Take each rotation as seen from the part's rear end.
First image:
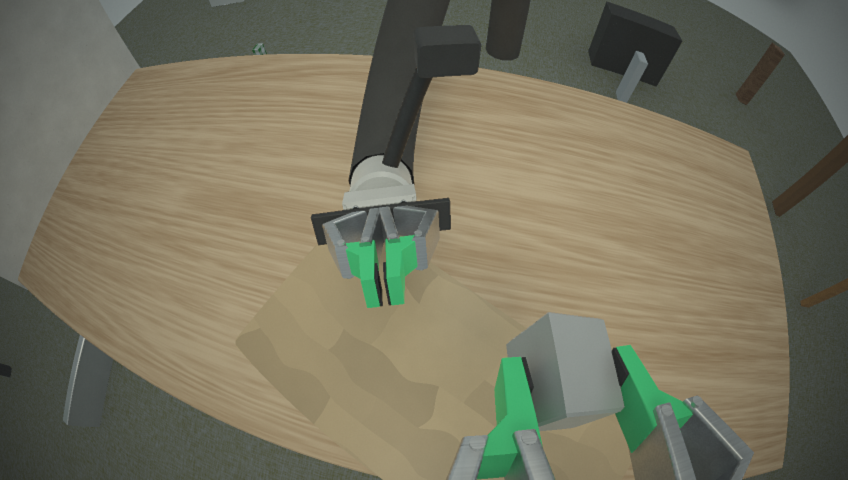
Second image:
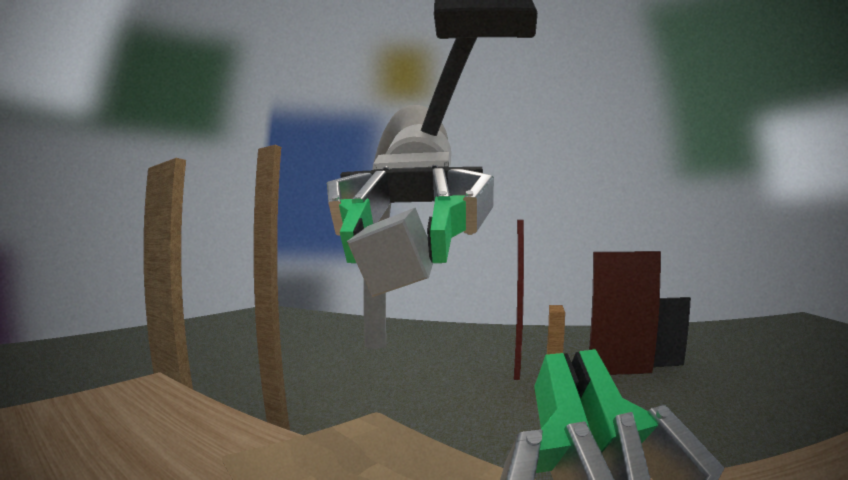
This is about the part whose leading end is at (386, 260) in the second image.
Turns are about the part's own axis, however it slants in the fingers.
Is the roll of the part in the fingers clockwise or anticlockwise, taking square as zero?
Clockwise
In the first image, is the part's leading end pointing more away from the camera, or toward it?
Away
